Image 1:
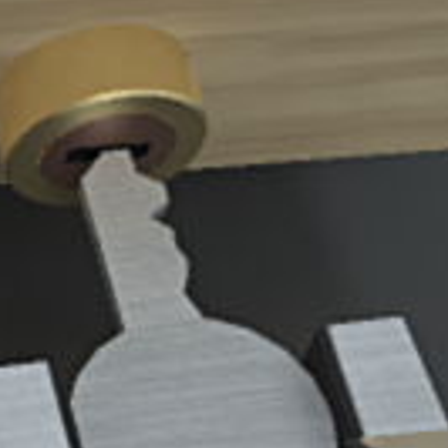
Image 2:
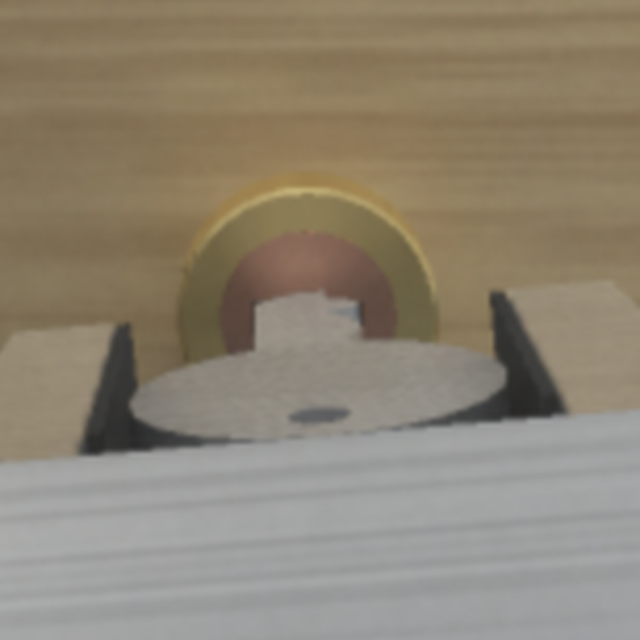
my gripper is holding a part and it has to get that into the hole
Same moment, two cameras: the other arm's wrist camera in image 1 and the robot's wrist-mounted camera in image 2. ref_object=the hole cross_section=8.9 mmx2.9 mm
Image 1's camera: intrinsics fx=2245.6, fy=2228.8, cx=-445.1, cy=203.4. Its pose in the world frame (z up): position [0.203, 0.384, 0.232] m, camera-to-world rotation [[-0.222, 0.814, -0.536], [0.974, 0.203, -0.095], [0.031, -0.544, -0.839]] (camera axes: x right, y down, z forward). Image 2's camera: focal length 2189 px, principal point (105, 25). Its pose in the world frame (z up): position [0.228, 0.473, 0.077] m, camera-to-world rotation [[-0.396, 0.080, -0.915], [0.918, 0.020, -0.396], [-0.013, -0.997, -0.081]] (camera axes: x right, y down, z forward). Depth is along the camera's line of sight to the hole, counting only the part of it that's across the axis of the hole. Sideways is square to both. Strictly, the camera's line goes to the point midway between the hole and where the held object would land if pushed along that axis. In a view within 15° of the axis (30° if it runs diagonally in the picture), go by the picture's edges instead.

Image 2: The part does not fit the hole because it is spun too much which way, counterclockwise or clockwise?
counterclockwise

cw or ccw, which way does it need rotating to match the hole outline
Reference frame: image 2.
cw

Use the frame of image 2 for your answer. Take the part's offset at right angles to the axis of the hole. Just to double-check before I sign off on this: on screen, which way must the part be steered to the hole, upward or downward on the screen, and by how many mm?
Downward, 1.2 mm

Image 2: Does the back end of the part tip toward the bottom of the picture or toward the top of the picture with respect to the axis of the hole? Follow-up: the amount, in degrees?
0°
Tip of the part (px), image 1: (113, 157)
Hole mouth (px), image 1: (107, 152)
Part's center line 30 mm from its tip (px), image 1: (189, 409)
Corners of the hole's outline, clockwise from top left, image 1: (69, 148), (152, 141), (145, 157), (63, 163)
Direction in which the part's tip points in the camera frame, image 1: [-0.11, -0.83, 0.54]
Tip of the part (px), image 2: (308, 307)
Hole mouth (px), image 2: (308, 318)
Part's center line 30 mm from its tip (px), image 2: (318, 399)
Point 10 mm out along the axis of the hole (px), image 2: (310, 345)
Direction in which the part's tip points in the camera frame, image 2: [0.07, -0.08, 0.99]
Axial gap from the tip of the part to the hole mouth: 1.4 mm
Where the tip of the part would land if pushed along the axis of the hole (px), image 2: (308, 304)
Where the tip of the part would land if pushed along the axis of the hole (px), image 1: (110, 146)
